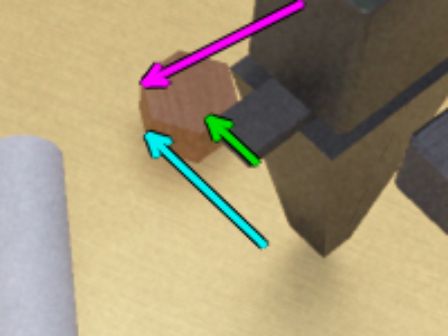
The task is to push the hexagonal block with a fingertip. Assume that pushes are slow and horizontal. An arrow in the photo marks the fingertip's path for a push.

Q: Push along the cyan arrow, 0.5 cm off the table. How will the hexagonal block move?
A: It slides, and turns clockwise by about 50° (seen from above).
